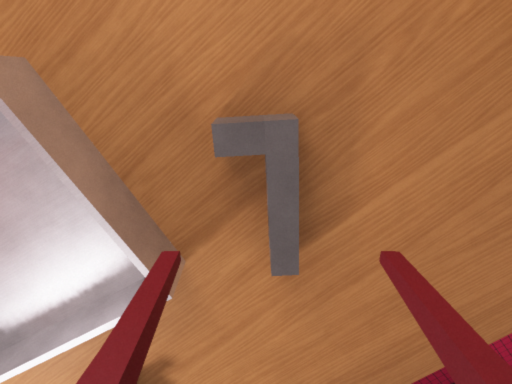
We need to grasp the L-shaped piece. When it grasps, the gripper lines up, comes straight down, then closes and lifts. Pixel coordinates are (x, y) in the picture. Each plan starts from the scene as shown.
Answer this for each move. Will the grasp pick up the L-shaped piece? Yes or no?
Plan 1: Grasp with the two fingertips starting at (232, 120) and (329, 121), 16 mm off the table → No
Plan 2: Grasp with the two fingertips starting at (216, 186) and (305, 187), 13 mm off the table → Yes
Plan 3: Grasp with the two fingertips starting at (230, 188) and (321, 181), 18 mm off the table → Yes
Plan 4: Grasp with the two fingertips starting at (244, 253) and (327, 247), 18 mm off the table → Yes
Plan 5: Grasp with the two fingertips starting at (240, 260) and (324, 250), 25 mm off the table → Yes
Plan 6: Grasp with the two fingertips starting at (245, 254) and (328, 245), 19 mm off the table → Yes
